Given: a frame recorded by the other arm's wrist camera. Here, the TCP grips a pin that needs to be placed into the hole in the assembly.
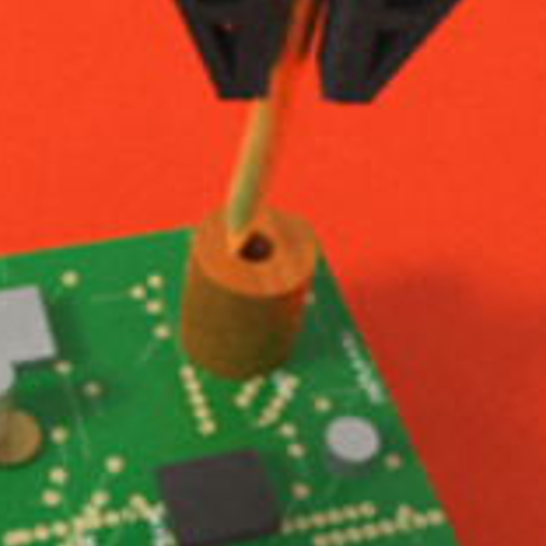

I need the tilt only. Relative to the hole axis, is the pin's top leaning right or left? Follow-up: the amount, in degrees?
3.5° right
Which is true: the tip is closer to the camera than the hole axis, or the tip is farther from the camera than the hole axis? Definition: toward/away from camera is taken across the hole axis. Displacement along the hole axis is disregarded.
closer
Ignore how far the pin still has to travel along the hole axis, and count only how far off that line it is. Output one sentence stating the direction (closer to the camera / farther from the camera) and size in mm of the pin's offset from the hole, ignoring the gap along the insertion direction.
The pin is 1.7 mm closer to the camera.
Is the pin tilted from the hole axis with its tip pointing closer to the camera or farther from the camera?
closer
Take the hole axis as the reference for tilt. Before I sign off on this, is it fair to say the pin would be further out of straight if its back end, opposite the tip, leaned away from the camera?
Yes
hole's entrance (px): (254, 246)
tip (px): (232, 254)
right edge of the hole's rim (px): (274, 250)
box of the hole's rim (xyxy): [233, 231, 274, 262]
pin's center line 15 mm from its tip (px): (264, 137)
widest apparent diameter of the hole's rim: 42 px
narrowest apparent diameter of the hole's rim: 31 px
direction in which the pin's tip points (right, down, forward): [-0.17, 0.78, 0.60]
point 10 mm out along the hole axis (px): (267, 179)
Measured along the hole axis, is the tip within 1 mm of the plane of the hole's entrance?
yes
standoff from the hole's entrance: 0.2 mm
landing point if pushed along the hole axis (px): (232, 255)
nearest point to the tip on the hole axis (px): (254, 245)
